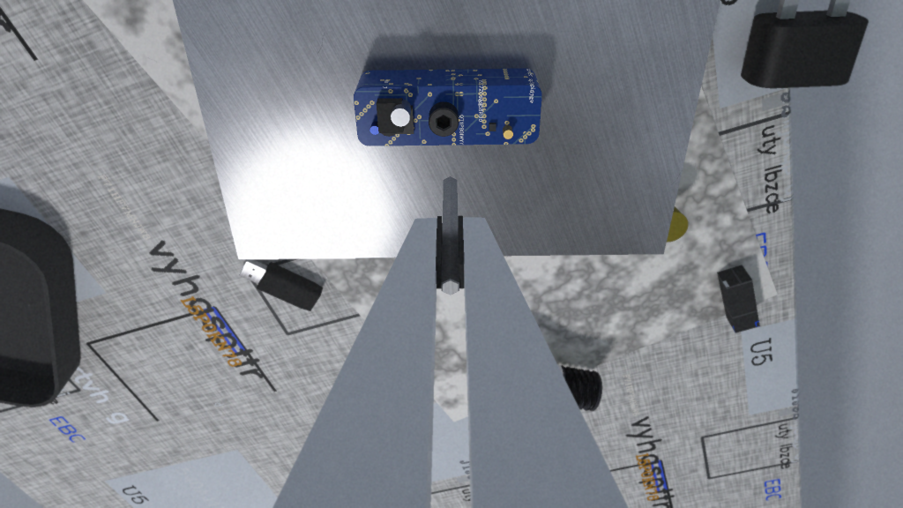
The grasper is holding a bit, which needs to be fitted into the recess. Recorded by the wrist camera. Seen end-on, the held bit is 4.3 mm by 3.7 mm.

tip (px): (450, 182)
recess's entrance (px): (443, 122)
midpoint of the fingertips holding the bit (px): (450, 227)
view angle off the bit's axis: 28 degrees
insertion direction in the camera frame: [0.00, -0.56, 0.83]
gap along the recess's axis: 43.8 mm
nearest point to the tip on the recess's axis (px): (442, 185)
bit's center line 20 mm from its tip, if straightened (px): (450, 221)
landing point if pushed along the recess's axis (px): (450, 120)
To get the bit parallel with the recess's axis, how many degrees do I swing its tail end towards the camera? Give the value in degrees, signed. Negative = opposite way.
0
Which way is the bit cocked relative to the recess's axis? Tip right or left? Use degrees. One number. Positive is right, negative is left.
0
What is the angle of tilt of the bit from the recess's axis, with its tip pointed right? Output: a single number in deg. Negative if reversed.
0
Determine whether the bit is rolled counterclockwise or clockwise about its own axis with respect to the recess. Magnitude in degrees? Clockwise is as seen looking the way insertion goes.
0 degrees
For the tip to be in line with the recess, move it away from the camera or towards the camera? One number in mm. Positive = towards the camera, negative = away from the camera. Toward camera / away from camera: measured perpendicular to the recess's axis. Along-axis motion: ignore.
-0.9
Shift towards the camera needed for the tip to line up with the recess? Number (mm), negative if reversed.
-0.9
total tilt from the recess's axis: 0 degrees
